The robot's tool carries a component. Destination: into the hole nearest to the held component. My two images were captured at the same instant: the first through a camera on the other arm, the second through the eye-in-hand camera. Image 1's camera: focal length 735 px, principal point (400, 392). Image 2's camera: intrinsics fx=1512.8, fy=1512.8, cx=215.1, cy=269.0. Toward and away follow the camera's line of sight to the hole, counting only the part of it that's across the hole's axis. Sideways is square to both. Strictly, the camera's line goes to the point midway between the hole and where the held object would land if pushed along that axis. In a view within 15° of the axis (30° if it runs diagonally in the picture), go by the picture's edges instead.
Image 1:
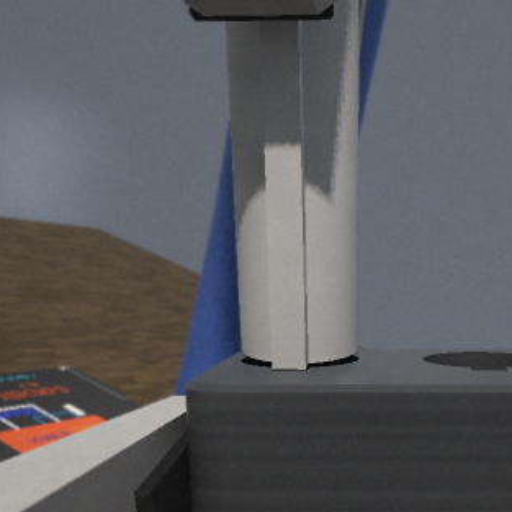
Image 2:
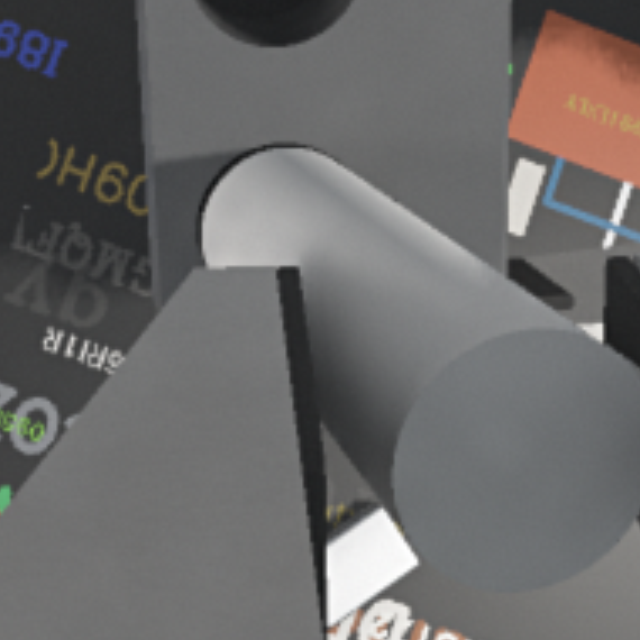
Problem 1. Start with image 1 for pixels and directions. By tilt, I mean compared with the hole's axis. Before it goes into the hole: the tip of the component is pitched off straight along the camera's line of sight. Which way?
Away from the lens
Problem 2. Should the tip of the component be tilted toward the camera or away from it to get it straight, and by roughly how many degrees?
Toward the camera, 8°
